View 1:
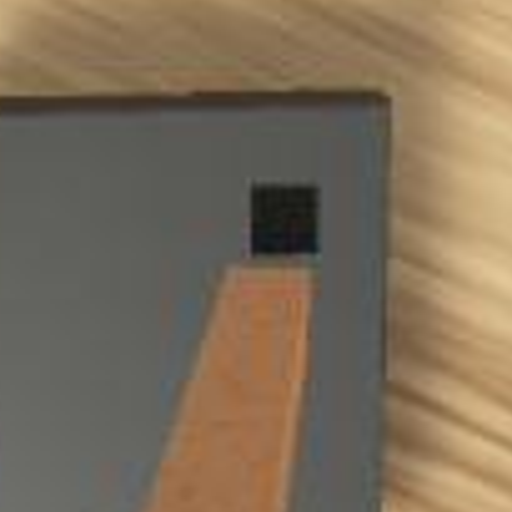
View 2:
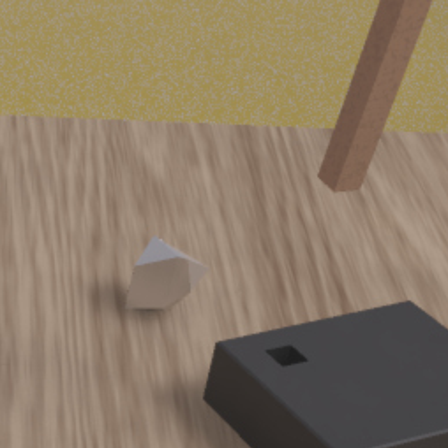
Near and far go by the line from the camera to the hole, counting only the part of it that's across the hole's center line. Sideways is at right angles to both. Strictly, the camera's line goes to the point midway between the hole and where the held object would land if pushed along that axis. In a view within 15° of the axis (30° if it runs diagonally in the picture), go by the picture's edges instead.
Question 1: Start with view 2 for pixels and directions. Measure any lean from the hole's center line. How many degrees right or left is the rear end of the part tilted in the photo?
5° right.

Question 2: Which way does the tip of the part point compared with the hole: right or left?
Left

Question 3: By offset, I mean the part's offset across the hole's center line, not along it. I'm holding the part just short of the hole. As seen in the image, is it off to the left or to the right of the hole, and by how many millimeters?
To the right, 1 mm

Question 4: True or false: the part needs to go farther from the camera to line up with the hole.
True
